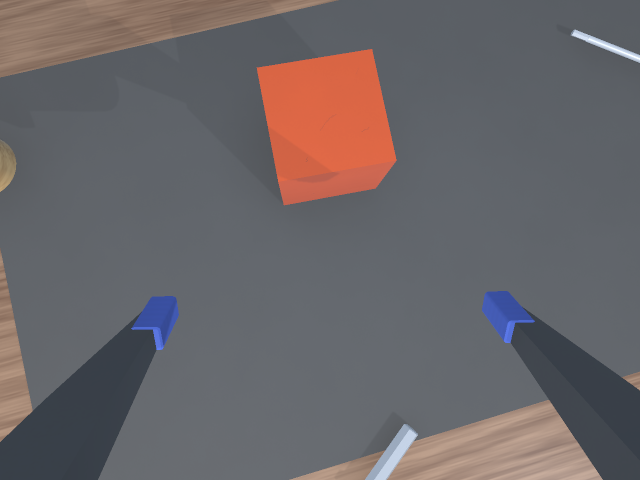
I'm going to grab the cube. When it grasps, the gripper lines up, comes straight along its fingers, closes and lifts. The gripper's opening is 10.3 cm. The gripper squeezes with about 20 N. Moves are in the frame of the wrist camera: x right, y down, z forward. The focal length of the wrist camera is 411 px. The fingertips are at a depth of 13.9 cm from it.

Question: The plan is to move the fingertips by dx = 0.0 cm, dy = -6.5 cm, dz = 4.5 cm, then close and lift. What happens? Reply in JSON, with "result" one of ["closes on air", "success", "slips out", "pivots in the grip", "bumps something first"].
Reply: {"result": "closes on air"}

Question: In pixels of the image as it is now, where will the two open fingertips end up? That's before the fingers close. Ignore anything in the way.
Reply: (213, 142) and (443, 142)

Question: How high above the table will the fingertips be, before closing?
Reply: 6.4 cm
